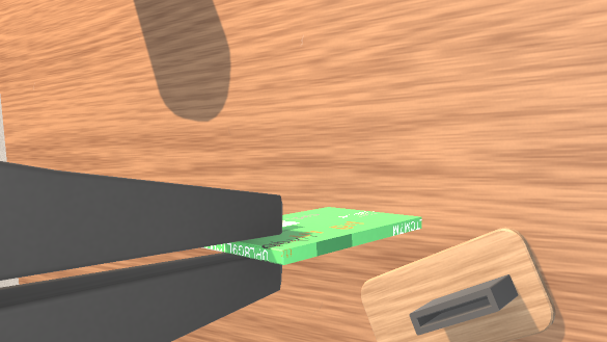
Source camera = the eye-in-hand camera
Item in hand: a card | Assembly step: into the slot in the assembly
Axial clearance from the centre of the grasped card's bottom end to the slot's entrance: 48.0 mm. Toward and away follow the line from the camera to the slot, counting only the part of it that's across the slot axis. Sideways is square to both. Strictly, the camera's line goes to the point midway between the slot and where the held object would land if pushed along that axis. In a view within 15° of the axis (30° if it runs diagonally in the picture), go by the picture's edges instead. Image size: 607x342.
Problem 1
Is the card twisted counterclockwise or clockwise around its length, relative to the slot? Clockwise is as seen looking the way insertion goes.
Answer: clockwise

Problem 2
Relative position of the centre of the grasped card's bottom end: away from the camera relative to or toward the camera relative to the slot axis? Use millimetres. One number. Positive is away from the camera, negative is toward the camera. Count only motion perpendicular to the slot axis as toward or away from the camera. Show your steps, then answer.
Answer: Leading end at (372,216), slot at (451,312)
Gap along the axis ≈ 48.0 mm
Pushed straight in, it lands at (478,185)
Its miss has a component of 80.1 px toward the camera
Scale that way ≈ 3.18 px/mm
Offset = 80.1 / 3.18 = 25.2 mm
Answer: -25.2

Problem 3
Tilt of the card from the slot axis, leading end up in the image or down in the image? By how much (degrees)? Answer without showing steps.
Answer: 4 deg down

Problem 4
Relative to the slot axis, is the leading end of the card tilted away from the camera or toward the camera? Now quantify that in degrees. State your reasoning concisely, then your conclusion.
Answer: Leading end at (372,216)
30 mm back along its center line: (241,244)
If it were straight, that would be at (255,251)
The difference has a component of 11.3 px away from the camera
At about 4.65 px/mm, that's 11.3 / 4.65 = 2.4 mm
Its rear end leans asin(2.4 / 30) = 5° that way, so its leading end points toward the camera
Answer: 5 deg toward

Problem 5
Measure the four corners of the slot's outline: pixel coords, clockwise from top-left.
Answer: (416,318), (486,296), (490,305), (419,327)
